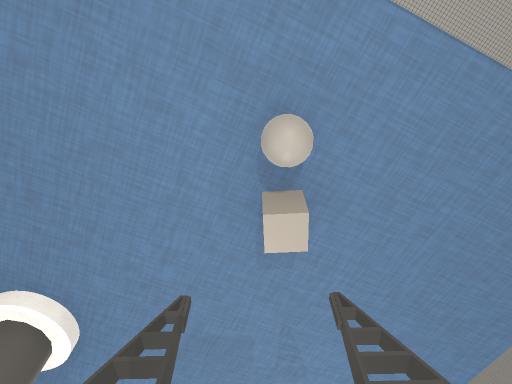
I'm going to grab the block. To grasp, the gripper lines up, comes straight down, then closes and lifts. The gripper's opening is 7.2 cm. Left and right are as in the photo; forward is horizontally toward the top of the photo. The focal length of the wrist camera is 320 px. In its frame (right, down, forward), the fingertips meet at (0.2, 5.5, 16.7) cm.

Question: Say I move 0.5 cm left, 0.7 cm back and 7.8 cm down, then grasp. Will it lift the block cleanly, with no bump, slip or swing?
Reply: No

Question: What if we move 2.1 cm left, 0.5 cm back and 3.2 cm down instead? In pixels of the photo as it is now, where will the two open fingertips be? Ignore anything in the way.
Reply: (167, 266) and (284, 263)

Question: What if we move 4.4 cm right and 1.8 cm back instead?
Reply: (274, 322) and (405, 319)

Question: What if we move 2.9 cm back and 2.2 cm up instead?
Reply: (188, 374) and (332, 371)

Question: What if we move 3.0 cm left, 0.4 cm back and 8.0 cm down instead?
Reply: (170, 223) and (266, 221)

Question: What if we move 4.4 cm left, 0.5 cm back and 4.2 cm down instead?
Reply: (135, 256) and (246, 254)

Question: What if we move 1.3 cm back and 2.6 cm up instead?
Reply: (183, 360) and (338, 357)

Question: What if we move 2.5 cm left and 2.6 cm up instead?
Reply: (124, 342) and (284, 339)

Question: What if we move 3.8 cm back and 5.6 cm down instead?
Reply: (209, 279) and (307, 277)
